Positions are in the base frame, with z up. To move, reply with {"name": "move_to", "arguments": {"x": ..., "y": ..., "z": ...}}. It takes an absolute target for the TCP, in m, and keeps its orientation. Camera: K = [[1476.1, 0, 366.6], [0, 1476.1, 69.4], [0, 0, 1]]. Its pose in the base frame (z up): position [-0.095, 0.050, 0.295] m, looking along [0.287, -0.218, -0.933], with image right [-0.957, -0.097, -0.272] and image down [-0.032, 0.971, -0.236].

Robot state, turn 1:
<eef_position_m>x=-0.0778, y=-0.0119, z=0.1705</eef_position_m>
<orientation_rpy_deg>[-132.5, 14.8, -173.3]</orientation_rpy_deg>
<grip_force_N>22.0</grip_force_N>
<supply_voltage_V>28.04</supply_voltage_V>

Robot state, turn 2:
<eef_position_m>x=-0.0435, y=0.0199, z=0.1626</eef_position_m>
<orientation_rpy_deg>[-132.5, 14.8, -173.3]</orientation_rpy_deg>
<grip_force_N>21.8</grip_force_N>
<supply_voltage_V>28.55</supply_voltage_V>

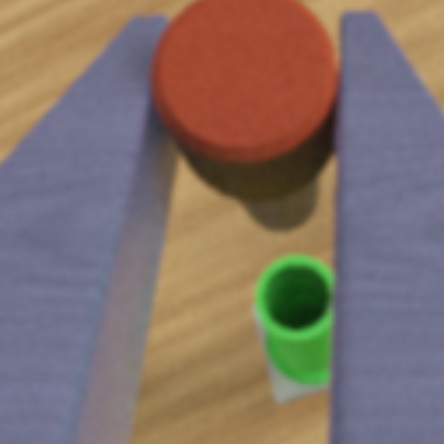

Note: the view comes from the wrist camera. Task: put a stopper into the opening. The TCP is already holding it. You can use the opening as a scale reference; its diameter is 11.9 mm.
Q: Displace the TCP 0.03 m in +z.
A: {"name": "move_to", "arguments": {"x": -0.0435, "y": 0.0199, "z": 0.1926}}
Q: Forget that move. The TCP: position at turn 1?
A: x=-0.0778, y=-0.0119, z=0.1705
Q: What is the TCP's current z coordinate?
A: 0.1626
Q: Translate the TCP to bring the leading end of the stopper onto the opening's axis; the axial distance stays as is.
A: {"name": "move_to", "arguments": {"x": -0.0396, "y": 0.0171, "z": 0.1633}}
